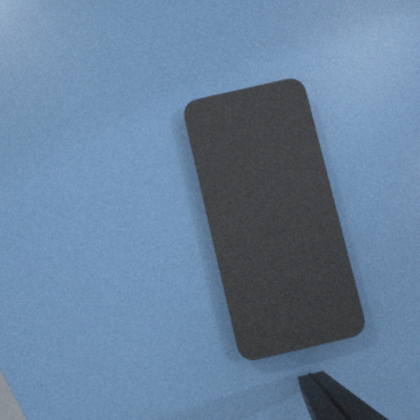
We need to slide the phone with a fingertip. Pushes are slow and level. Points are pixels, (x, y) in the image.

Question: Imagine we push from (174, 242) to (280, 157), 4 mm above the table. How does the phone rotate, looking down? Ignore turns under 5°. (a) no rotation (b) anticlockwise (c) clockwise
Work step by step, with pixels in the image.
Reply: In the image, it goes mostly right.
The center of mass is at (271, 215).
The push's line passes above the center of mass.
Pushing right, above the center of mass, turns it clockwise.
Answer: c
